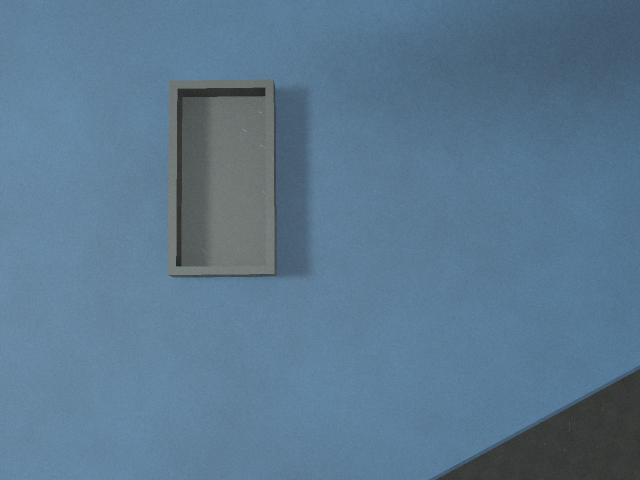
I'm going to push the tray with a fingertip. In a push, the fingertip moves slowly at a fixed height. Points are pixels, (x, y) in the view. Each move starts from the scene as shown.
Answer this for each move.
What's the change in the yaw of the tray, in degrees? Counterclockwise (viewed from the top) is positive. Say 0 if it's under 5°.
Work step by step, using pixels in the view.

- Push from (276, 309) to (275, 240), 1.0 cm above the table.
Center of mass: (224, 180)
Looking along the push, its line passes 2.5 cm right of the center of mass.
Pushing on the right turns it counterclockwise.
Answer: 10

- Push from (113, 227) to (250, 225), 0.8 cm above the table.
Center of mass: (224, 180)
Looking along the push, its line passes 2.3 cm right of the center of mass.
Pushing on the right turns it counterclockwise.
Answer: 46

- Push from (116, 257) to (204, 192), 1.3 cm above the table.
Center of mass: (224, 180)
The line of the push goes through the center of mass.
The fingertip meets that side 37° from head-on, so it slides along it, and the force ends up right of the center of mass.
That turns it counterclockwise.
Answer: 16

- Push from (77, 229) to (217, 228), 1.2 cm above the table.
Center of mass: (224, 180)
Looking along the push, its line passes 2.4 cm right of the center of mass.
Pushing on the right turns it counterclockwise.
Answer: 29

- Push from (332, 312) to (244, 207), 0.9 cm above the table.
Center of mass: (224, 180)
Looking along the push, its line passes 0.1 cm left of the center of mass.
The fingertip meets that side 51° from head-on, so it slides along it, and the force ends up left of the center of mass.
That turns it clockwise.
Answer: -23

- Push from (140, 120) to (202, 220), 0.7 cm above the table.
Center of mass: (224, 180)
Looking along the push, its line passes 1.9 cm right of the center of mass.
Pushing on the right turns it counterclockwise.
Answer: 17
